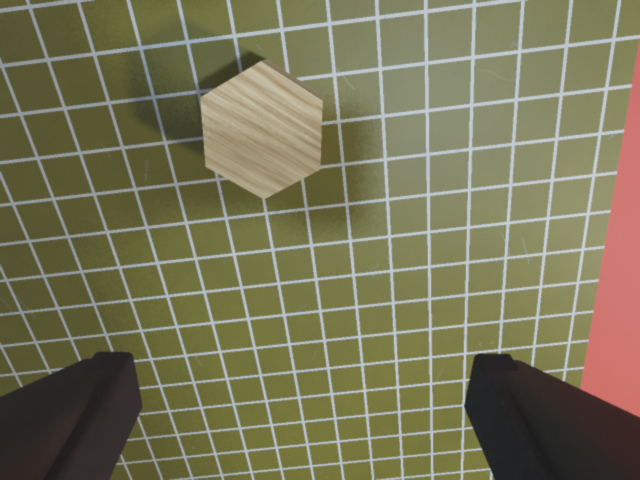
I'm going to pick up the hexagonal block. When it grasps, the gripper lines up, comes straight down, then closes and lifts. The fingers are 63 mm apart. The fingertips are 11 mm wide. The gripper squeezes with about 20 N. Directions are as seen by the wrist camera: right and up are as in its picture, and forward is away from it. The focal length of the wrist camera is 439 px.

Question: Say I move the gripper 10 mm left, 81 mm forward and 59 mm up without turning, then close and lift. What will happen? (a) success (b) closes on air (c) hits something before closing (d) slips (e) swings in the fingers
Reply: a

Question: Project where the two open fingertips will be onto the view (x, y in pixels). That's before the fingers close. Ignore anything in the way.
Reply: [201, 153] and [369, 156]

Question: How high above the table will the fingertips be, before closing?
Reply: 3 mm
